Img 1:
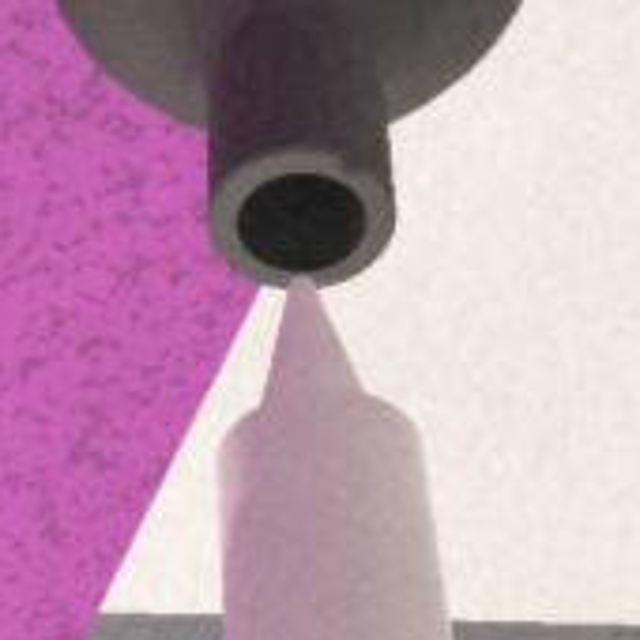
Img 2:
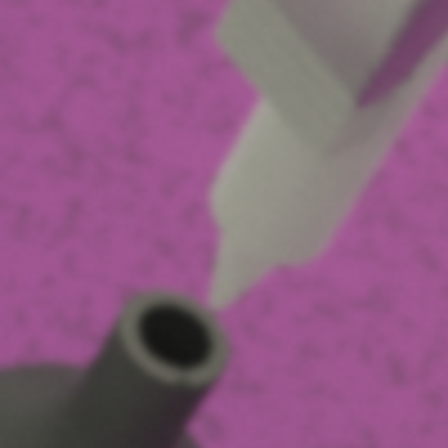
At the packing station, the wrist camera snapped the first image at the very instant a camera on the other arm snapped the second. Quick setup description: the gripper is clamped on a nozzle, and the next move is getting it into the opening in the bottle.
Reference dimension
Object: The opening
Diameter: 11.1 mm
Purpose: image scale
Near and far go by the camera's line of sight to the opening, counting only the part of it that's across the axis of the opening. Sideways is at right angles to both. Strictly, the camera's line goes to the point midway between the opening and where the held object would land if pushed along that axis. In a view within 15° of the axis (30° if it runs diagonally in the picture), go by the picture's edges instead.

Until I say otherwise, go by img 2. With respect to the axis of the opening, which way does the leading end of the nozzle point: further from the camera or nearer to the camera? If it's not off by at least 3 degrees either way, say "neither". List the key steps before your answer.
If it were straight, the nozzle would be seen about 44° from end-on
It's seen about 42° from end-on
Its back end leans 44 - 42 = 2° nearer to the camera, so its leading end points further from the camera
Answer: neither

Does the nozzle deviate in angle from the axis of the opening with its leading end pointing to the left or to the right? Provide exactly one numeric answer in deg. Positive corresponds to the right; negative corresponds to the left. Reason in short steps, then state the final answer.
Leading end at (217, 303)
20 mm back along its center line: (274, 208)
If it were straight, that would be at (278, 205)
The difference has a component of 2.4 px to the left
At about 8.23 px/mm, that's 2.4 / 8.23 = 0.3 mm
Its back end leans asin(0.3 / 20) = 1° that way, so its leading end points to the right
Answer: +1

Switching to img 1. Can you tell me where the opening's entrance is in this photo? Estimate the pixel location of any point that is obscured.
(301, 223)

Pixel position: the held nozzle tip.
(301, 286)

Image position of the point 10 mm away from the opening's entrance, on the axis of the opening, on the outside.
(304, 305)

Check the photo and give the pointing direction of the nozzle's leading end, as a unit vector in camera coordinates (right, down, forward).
[-0.05, -0.76, 0.65]

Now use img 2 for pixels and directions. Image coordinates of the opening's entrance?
(175, 336)

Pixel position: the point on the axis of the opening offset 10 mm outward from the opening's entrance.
(203, 291)

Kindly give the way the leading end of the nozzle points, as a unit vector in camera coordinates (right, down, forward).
[-0.29, 0.49, 0.82]

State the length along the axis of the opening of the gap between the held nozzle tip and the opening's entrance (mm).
10.3

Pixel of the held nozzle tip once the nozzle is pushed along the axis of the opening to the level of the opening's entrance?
(188, 349)

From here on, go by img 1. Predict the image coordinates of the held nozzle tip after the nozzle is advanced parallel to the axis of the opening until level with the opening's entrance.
(298, 201)

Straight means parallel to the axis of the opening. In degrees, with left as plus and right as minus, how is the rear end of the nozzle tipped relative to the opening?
-3°

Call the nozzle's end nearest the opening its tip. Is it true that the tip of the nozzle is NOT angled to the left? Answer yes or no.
no
